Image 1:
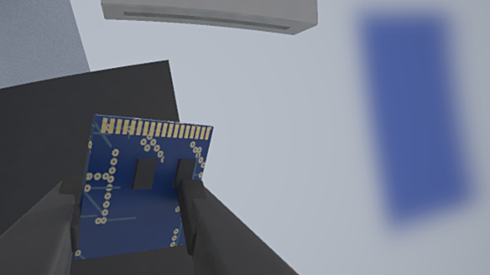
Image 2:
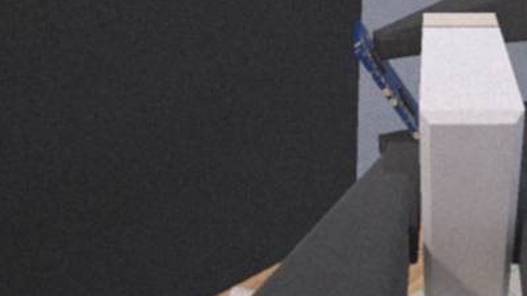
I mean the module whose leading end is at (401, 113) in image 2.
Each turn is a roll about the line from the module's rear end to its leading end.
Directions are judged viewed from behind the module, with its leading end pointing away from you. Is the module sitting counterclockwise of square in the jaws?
No

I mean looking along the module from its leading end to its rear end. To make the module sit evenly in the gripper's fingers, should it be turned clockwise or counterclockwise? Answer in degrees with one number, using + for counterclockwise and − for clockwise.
-31.1

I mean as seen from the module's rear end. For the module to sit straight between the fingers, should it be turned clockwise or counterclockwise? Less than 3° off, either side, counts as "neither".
Counterclockwise

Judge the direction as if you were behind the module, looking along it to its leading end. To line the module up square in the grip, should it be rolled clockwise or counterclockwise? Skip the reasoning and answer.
Counterclockwise
